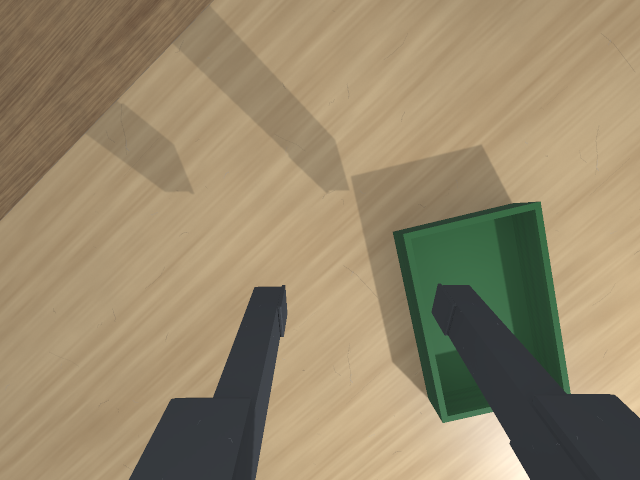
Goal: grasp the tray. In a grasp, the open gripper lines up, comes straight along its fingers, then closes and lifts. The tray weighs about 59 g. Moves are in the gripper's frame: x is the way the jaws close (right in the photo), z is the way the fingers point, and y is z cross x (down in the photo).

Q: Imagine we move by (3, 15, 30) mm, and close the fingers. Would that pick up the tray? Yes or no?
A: No

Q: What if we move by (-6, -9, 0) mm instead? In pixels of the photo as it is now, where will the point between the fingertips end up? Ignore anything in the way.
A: (349, 285)

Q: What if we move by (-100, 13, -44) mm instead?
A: (125, 396)
